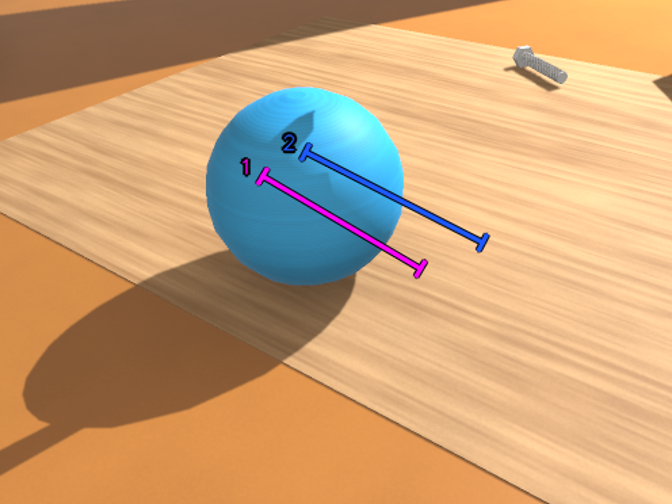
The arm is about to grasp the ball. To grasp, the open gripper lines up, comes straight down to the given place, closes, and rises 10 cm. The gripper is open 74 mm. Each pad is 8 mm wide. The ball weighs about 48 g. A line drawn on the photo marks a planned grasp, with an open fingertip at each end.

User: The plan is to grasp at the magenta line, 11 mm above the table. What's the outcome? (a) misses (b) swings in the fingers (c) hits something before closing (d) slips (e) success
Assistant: e
